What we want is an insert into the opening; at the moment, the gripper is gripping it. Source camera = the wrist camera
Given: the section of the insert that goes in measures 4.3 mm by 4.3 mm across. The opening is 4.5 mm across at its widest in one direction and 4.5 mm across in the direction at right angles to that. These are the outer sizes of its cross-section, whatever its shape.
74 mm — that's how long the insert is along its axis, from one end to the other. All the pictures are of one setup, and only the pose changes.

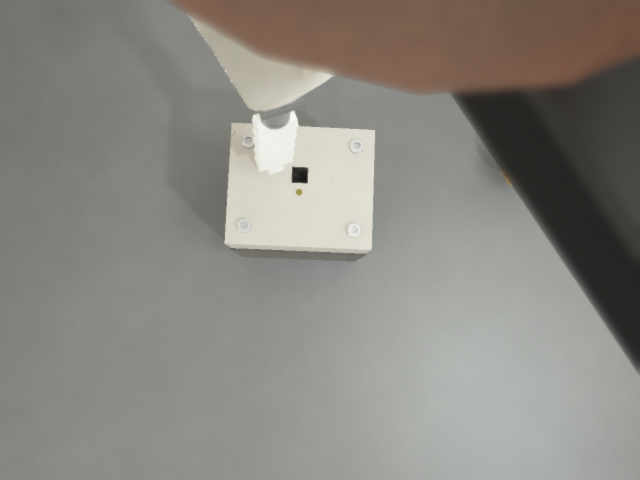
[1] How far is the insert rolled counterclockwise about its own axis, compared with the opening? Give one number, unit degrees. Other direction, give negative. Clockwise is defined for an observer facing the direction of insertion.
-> 22

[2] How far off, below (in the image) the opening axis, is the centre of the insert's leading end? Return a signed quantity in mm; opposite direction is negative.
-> -1

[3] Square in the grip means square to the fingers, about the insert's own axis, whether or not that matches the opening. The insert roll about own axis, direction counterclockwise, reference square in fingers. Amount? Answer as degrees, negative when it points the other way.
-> -14

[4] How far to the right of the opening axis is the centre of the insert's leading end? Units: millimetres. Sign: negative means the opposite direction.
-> -7

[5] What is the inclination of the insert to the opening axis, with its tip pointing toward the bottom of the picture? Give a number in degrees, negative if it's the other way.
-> 6

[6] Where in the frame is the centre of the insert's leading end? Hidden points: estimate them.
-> (273, 166)

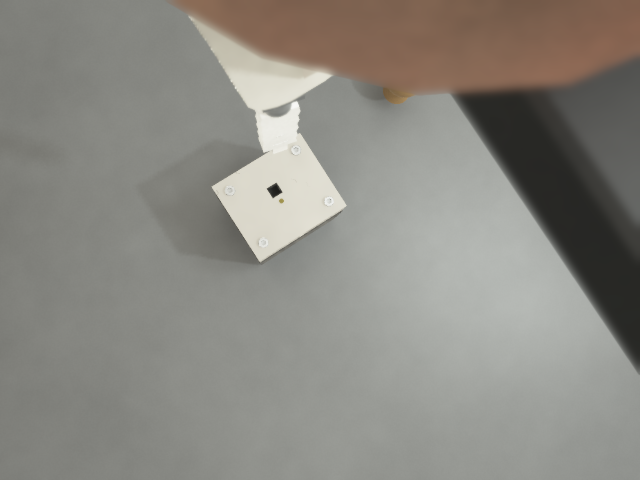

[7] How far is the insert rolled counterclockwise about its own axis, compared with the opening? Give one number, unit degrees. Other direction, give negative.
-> -12

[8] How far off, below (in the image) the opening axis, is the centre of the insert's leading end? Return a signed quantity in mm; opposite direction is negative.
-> -2

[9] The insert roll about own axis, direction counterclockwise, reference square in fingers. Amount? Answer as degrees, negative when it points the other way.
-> -12

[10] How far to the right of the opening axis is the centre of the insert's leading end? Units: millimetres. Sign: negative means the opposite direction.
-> 0

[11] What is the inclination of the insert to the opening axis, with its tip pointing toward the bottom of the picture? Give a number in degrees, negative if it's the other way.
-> 2

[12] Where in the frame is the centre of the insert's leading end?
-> (277, 144)
